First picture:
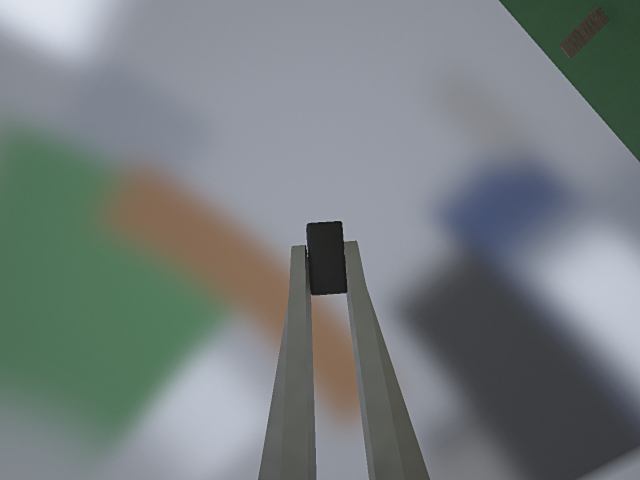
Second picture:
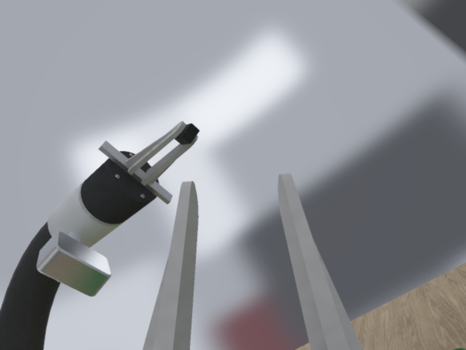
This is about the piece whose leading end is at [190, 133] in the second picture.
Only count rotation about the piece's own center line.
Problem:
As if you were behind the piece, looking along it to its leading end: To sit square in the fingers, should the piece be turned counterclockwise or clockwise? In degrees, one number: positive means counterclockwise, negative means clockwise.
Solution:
4
